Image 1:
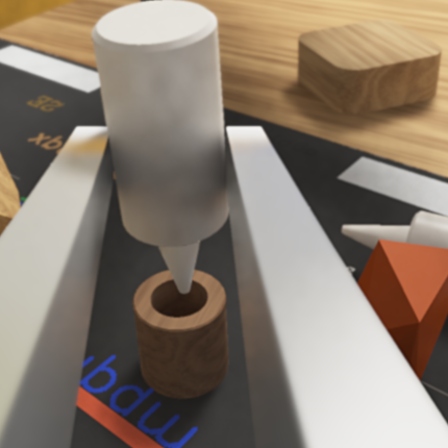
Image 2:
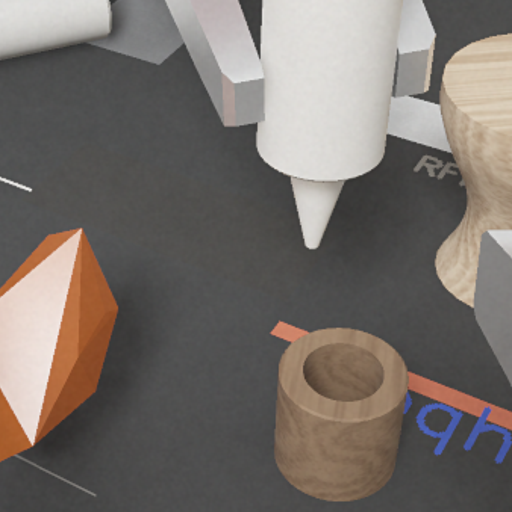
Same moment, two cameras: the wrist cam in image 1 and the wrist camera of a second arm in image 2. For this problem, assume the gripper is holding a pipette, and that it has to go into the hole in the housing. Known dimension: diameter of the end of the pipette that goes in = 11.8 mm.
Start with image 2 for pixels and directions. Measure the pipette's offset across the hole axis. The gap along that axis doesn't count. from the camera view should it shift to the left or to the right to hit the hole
to the right

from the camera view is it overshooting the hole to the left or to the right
to the left

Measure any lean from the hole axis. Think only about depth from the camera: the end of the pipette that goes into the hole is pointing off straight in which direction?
Toward the camera

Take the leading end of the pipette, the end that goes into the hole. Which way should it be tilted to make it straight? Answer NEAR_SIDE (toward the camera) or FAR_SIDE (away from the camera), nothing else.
FAR_SIDE

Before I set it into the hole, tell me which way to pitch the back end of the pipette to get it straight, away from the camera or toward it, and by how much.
Toward the camera by 3°

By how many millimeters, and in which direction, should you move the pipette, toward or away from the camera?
14.7 mm toward the camera
